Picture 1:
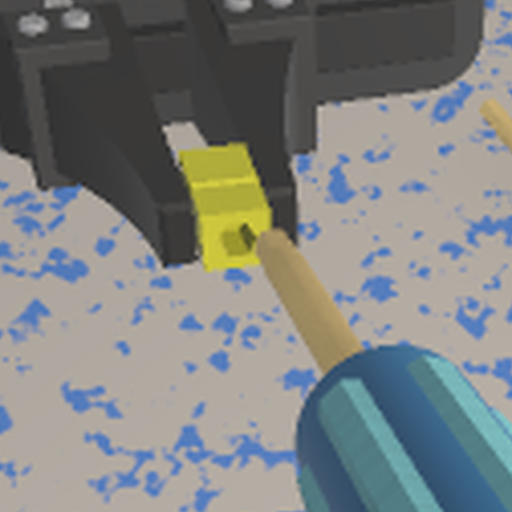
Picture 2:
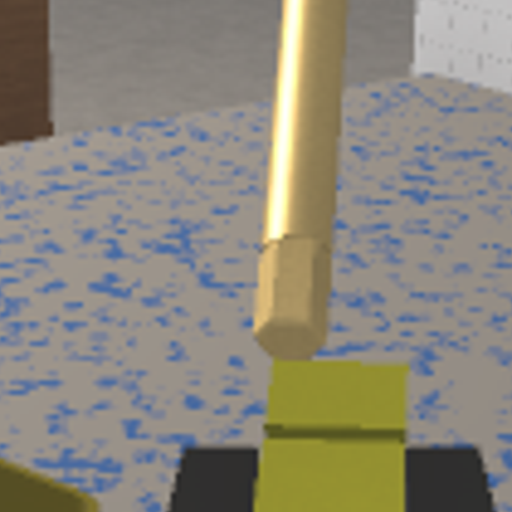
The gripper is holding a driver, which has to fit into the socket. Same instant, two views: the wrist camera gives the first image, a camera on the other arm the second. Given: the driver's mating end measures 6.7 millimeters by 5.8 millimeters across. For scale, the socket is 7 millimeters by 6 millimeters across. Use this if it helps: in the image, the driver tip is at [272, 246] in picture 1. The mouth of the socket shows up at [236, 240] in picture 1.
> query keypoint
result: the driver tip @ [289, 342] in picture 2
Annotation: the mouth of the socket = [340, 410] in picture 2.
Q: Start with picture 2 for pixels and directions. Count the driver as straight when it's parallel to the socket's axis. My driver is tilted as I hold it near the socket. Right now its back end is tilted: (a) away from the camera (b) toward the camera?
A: b
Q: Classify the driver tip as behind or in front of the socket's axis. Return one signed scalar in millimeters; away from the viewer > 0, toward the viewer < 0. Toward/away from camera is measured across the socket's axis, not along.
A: -2
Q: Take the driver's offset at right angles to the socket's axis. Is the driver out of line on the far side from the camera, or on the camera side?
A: On the camera side, 2 mm.
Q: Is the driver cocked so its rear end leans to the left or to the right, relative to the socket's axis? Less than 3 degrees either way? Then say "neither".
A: neither
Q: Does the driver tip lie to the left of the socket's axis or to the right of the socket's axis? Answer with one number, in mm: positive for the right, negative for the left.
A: -5
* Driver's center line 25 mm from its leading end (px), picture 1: [303, 295]
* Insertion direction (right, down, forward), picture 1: [-0.29, -0.67, 0.69]
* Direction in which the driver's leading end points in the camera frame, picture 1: [-0.29, -0.47, 0.83]
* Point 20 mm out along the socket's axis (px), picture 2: [350, 281]
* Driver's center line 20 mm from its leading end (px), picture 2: [302, 180]
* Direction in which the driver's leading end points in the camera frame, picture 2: [-0.05, 0.82, -0.57]
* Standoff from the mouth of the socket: 7 mm
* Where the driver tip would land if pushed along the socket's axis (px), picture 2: [284, 388]
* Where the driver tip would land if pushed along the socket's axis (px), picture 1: [264, 225]
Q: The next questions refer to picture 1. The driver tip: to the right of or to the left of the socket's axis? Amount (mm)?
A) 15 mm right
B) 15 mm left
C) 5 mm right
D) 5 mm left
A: C
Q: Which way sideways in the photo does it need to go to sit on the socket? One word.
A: left
